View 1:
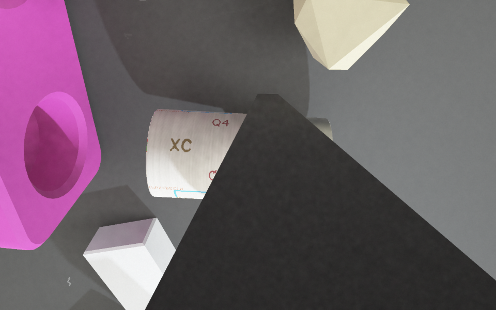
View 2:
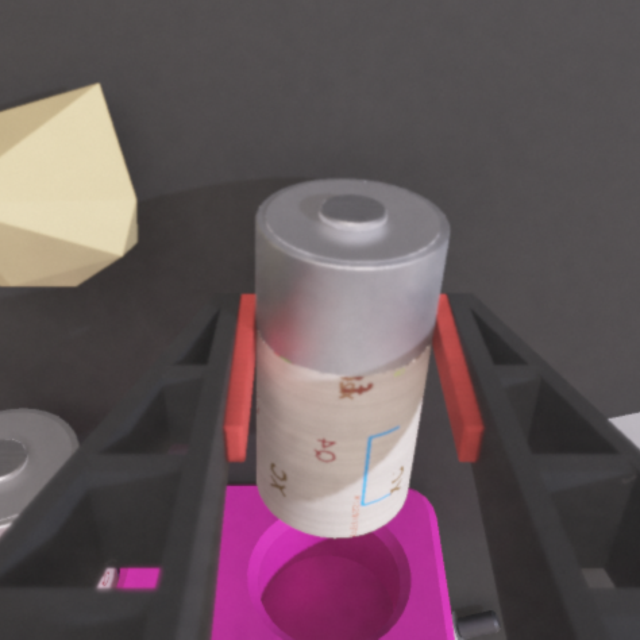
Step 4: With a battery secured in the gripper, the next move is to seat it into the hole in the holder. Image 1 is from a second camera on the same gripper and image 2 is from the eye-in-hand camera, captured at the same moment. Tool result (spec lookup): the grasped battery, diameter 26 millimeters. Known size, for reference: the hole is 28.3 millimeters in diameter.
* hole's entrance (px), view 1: [60, 145]
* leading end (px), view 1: [156, 152]
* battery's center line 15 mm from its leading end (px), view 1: [206, 155]
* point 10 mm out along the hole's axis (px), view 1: [91, 147]
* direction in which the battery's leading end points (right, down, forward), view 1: [-1.00, -0.05, -0.02]
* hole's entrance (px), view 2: [329, 573]
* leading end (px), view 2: [332, 477]
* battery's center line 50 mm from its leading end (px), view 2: [352, 217]
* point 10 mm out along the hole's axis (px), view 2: [330, 544]
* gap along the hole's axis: 30.0 mm
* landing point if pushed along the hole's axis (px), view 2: [329, 573]
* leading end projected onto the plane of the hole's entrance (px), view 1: [60, 145]
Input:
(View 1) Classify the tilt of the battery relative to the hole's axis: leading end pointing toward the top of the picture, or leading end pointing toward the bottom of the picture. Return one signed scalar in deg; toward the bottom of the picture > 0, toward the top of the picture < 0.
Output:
1
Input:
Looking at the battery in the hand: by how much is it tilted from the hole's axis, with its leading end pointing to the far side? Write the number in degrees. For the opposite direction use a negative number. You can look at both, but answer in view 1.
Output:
-6
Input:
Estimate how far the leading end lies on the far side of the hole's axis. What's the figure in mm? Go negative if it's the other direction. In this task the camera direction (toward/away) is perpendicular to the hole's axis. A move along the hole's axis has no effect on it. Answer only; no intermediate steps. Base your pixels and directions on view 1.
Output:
0.0
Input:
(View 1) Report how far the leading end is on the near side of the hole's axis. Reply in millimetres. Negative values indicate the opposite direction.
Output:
0.0
